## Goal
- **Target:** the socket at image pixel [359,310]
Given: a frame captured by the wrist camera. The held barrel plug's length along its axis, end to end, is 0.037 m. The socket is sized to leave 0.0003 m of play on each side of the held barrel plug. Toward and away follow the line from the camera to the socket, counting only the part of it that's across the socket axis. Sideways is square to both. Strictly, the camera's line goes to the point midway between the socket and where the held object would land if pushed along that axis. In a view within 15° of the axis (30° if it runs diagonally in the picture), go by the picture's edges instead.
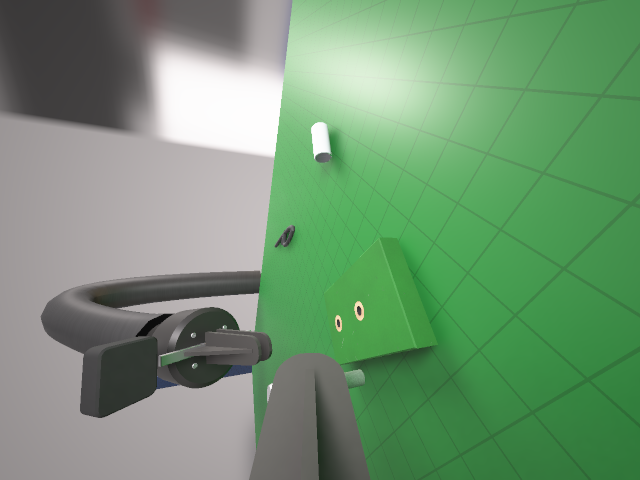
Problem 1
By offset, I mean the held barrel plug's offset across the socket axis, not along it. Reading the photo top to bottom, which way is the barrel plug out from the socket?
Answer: Toward the bottom
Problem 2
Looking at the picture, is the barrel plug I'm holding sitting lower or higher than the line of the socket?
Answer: lower
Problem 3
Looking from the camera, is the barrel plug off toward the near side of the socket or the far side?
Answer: Near side
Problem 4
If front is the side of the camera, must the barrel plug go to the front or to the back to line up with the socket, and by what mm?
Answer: To the back, 40.4 mm.
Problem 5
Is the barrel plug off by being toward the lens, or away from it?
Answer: Toward the lens, 40.4 mm.
